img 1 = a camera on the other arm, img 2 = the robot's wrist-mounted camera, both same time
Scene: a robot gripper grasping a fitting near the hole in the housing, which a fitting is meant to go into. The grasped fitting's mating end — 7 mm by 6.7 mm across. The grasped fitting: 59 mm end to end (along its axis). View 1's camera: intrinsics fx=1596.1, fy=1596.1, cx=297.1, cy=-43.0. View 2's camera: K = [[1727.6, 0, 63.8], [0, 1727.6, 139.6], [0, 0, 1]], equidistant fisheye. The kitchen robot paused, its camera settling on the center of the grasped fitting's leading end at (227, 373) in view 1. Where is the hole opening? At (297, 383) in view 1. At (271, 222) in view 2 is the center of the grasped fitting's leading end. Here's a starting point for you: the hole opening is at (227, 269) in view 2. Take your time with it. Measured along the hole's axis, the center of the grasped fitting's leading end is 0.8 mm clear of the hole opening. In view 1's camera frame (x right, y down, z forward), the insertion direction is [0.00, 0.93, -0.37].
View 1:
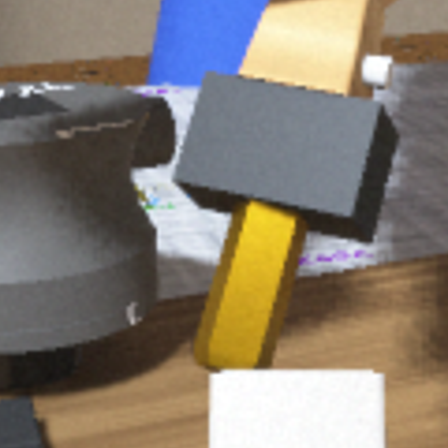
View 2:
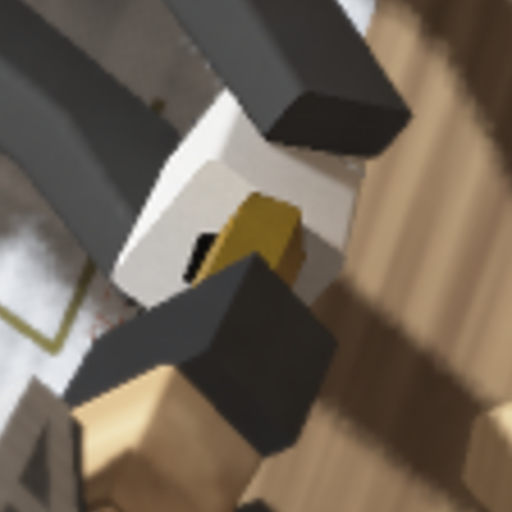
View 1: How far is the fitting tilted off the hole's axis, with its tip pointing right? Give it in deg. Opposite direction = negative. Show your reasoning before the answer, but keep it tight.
Tip at (227, 373)
30 mm back along its center line: (316, 55)
If it were straight, that would be at (232, 44)
The difference has a component of 83.8 px right
At about 10.71 px/mm, that's 83.8 / 10.71 = 7.8 mm
Its tail end leans asin(7.8 / 30) = 15° that way, so its tip points left
So: -15
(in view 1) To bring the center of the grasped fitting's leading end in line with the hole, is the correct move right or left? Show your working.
Tip at (227, 373), hole at (297, 383)
Gap along the axis ≈ 0.8 mm
Pushed straight in, it lands at (227, 383)
Its miss has a component of 70.0 px left
Scale that way ≈ 11.59 px/mm
Offset = 70.0 / 11.59 = 6.0 mm
So: Right
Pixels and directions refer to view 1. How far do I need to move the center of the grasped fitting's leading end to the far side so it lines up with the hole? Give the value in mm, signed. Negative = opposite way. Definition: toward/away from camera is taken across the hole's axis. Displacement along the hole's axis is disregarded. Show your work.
View 1: tip at (227, 373), hole at (297, 383)
View 2: tip at (271, 222), hole at (227, 269)
Let g be the gap along the axis, d the offset away from view 1's camera, and s the offset to the right in view 1
s ≈ -6.0 mm
In view 1 it looks 0.8 mm out along the axis: 0.99 g - 0.12 d = 0.8
In view 2 it looks 2.0 mm across the axis (right is positive): 0.95 d - 0.3 s = 2.0
Solving: g = 0.8 mm, d = 0.2 mm
So: -0.2
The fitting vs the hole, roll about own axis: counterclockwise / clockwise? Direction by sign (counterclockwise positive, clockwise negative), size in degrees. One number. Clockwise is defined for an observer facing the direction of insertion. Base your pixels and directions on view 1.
-14
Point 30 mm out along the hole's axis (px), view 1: (297, 52)
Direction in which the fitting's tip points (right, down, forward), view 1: [-0.26, 0.90, -0.36]
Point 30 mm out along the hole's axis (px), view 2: (152, 472)
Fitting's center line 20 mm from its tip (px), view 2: (188, 389)
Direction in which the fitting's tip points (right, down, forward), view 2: [0.38, -0.55, 0.75]
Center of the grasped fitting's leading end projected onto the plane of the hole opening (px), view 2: (273, 218)
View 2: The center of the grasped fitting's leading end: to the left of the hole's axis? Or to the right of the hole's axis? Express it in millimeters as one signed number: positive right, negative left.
2.1
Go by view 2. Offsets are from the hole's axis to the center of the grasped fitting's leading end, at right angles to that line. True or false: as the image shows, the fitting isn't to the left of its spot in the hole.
True
